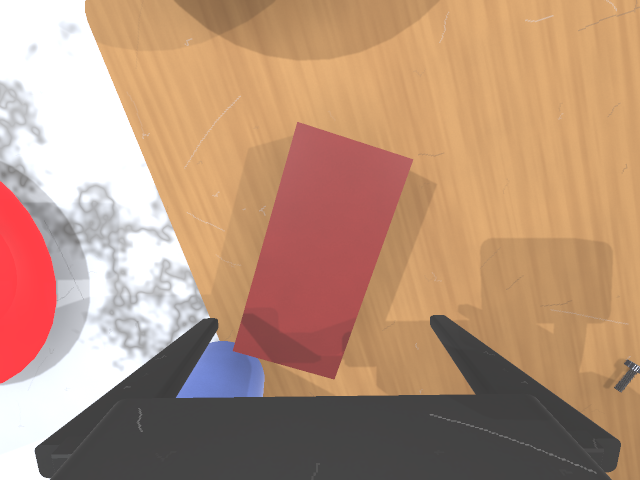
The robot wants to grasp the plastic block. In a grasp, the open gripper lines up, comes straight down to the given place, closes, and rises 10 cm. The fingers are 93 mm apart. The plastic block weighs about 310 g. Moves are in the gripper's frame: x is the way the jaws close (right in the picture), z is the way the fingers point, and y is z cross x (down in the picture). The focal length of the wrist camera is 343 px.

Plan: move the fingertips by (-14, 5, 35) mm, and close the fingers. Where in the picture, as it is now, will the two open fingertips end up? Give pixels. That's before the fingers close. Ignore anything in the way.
(212, 303) and (383, 300)

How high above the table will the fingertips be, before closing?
39 mm

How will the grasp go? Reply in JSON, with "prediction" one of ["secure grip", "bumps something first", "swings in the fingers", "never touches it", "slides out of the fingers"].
{"prediction": "slides out of the fingers"}

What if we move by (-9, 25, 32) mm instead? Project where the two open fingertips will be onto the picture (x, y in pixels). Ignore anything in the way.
(223, 340) and (393, 338)

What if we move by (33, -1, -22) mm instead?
(289, 345) and (536, 341)

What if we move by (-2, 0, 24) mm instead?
(228, 302) and (411, 299)

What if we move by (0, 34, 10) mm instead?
(229, 378) and (420, 376)

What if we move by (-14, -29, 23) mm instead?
(198, 247) and (388, 244)

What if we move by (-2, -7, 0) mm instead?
(212, 308) and (426, 305)

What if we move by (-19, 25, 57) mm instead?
(218, 319) and (368, 317)
